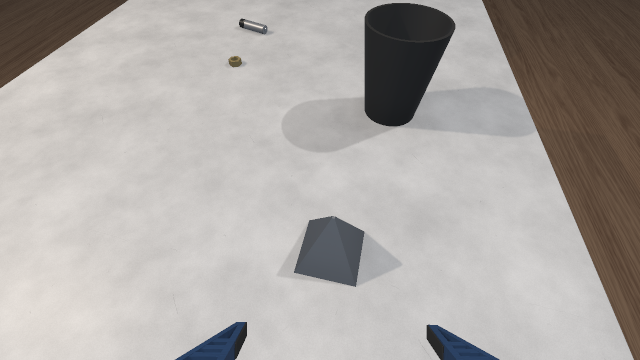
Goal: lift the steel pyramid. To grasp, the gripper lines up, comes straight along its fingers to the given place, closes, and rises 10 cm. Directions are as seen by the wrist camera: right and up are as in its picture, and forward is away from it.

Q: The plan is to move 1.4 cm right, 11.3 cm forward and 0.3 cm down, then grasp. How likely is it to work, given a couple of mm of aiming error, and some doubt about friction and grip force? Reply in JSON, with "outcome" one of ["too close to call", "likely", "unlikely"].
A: {"outcome": "unlikely"}

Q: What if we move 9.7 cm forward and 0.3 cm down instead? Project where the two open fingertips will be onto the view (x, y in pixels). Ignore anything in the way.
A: [277, 270] and [381, 271]

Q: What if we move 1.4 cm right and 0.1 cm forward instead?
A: [280, 327] and [458, 330]

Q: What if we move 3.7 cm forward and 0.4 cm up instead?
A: [263, 288] and [403, 291]

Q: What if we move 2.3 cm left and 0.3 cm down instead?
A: [195, 336] and [374, 339]

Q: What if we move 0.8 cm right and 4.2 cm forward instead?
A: [278, 292] and [414, 294]

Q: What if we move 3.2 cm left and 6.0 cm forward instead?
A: [218, 282] and [341, 284]
